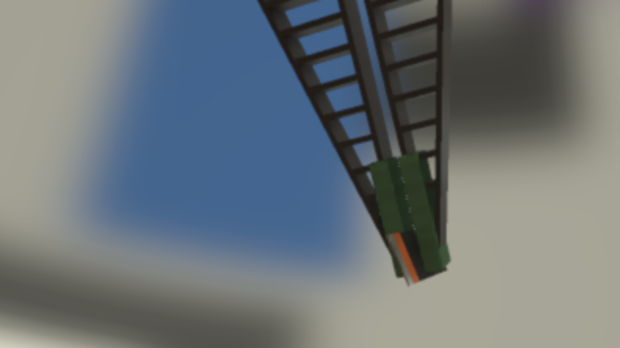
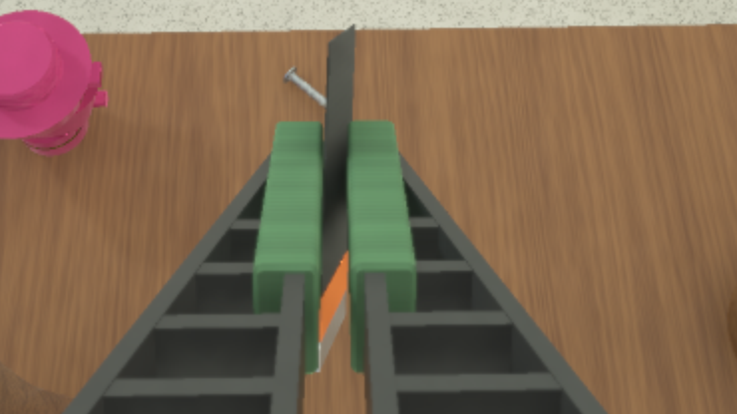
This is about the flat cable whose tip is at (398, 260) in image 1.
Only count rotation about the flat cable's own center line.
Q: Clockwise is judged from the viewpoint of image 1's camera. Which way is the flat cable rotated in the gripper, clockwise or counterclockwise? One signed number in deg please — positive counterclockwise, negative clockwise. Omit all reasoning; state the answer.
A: 12.2

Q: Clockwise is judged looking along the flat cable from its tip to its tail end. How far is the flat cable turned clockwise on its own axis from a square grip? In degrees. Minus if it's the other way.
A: -12.2
